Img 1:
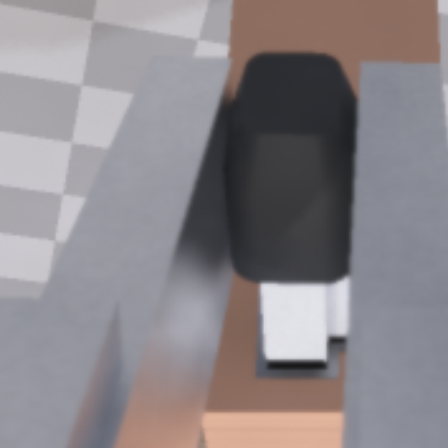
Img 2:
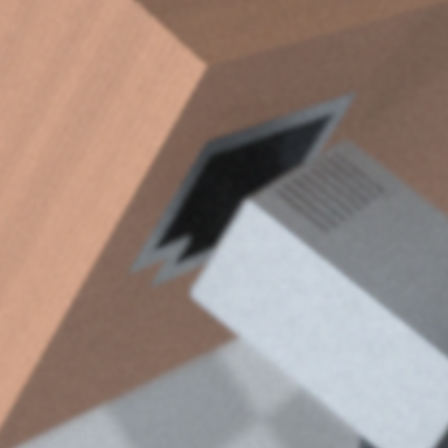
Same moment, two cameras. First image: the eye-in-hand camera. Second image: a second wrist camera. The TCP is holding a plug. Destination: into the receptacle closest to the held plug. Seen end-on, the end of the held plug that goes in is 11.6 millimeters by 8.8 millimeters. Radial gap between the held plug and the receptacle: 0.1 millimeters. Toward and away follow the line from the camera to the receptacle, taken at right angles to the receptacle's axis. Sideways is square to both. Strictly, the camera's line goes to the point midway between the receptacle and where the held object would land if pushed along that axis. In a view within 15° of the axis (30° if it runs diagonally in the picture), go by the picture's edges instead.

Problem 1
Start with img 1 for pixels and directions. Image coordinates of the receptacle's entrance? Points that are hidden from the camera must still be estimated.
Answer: (298, 322)
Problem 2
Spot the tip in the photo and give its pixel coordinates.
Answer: (298, 318)
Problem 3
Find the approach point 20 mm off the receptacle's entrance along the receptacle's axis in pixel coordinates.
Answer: (293, 226)
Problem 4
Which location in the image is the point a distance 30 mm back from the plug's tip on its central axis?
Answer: (292, 127)
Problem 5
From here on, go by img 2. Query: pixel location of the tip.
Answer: (269, 211)
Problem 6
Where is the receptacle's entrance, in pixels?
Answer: (247, 178)
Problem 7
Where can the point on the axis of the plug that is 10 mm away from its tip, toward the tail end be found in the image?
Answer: (415, 327)
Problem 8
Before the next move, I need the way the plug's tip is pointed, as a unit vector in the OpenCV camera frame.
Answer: [-0.79, -0.60, 0.16]
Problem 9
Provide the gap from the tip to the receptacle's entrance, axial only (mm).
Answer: 2.4 mm
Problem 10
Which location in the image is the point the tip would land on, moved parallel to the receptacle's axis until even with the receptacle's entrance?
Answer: (238, 182)
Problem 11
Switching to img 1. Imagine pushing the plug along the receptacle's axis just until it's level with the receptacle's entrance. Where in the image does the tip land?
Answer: (299, 328)
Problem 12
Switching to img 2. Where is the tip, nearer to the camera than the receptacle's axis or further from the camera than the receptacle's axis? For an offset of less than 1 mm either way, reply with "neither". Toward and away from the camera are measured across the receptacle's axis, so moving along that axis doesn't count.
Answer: neither
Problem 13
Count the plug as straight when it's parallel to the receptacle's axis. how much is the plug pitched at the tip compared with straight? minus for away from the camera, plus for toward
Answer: +7°
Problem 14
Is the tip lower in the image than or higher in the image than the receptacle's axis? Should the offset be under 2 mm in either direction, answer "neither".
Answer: neither
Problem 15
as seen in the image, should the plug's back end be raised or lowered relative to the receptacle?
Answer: it should be lowered.
